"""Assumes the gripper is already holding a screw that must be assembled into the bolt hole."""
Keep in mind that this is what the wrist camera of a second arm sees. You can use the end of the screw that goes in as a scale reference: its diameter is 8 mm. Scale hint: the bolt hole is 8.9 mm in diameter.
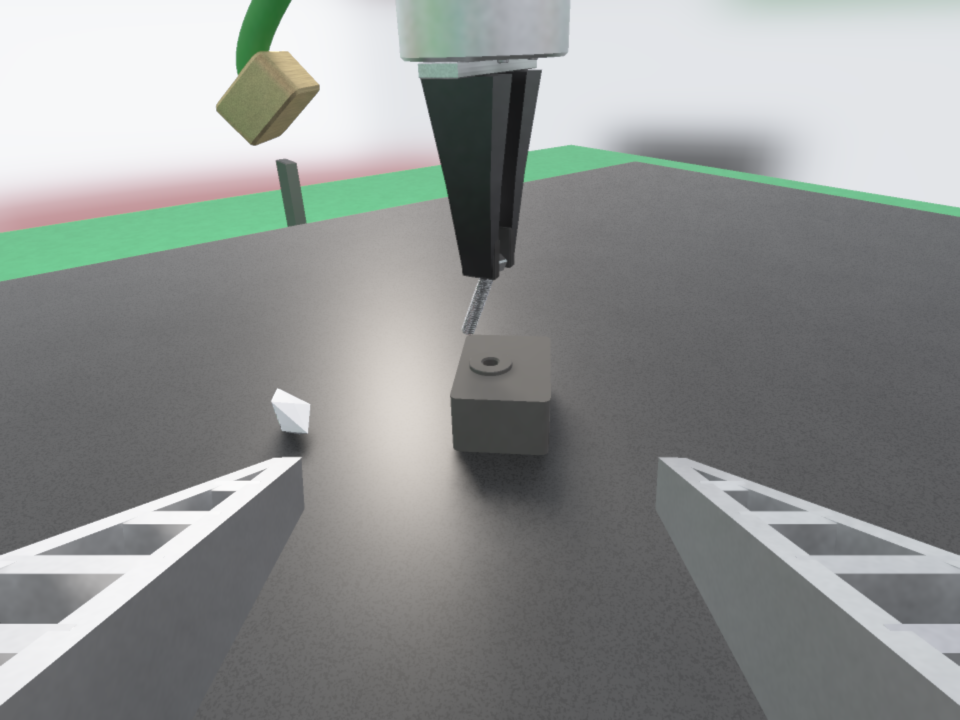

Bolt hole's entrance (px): (490, 361)
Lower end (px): (467, 331)
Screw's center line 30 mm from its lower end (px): (483, 286)
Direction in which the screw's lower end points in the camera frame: [-0.31, 0.80, 0.51]
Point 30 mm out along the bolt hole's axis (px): (489, 313)
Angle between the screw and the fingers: 20 deg
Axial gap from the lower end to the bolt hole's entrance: 15.3 mm
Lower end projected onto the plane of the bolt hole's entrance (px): (468, 355)
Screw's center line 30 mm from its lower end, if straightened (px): (465, 282)

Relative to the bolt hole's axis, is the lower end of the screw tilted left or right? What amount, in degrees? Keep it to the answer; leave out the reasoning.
Left, 19 deg

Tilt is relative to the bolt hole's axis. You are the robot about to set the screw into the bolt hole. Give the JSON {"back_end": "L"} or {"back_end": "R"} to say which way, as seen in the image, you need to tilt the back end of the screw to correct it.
{"back_end": "L"}

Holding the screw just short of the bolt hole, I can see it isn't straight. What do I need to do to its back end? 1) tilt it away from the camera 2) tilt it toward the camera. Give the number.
1

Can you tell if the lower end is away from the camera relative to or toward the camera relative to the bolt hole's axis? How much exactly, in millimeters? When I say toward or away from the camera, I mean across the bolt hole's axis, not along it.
Away, 8.1 mm

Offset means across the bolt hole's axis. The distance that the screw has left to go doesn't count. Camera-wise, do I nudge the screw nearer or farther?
nearer

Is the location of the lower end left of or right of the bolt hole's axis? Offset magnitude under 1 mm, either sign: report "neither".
Left
